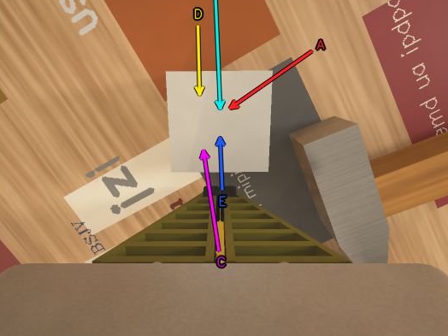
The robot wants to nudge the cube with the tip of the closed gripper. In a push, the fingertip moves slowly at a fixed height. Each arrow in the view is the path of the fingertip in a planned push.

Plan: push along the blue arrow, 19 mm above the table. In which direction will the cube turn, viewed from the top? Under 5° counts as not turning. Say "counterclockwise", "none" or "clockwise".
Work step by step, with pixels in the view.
The push goes from [222, 189] to [220, 138].
In the view, it goes mostly up.
The center of mass is at [219, 116].
The push's line passes through the center of mass.
Pushing up, through the center of mass, slides it with almost no turn.
Answer: none
